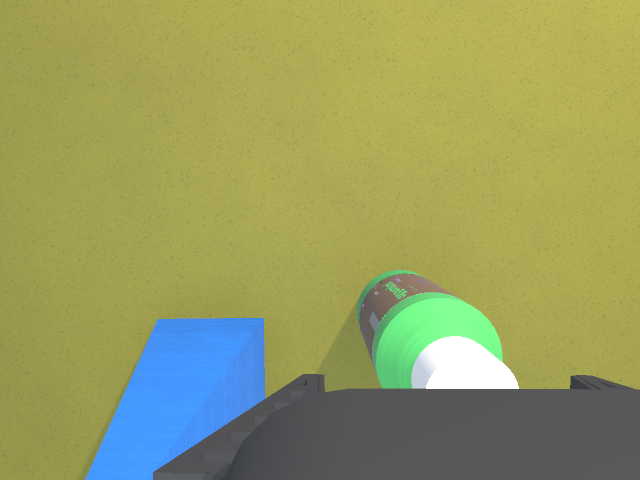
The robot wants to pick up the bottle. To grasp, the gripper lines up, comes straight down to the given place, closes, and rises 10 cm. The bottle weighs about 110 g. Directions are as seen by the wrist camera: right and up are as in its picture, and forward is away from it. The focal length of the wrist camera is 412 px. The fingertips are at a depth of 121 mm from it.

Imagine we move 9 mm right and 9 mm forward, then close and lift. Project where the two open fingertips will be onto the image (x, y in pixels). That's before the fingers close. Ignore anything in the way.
(351, 375) and (580, 376)

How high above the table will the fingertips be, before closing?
97 mm

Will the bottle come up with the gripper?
Yes
